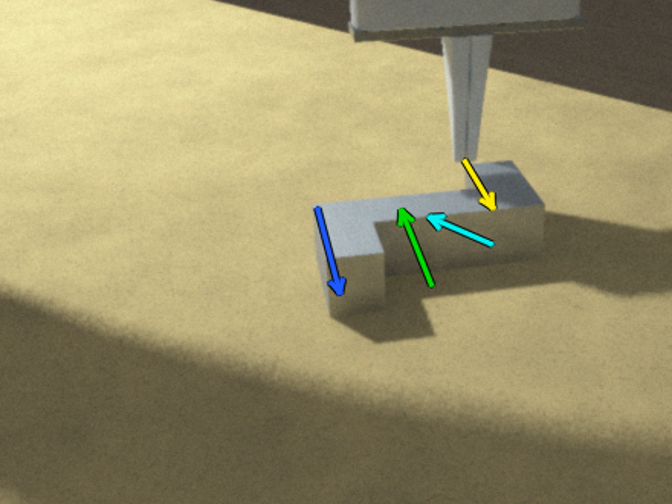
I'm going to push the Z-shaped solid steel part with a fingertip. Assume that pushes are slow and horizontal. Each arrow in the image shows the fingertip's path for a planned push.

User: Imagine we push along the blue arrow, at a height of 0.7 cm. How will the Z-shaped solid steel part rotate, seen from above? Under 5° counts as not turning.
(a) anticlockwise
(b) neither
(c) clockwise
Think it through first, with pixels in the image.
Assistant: The push goes from [317, 208] to [339, 292].
In the image, it goes mostly down.
The center of mass is at [428, 232]. Projected to the push's height, it's at [428, 247].
The push's line passes left of the center of mass.
Pushing down, left of the center of mass, turns it counterclockwise.
Answer: a
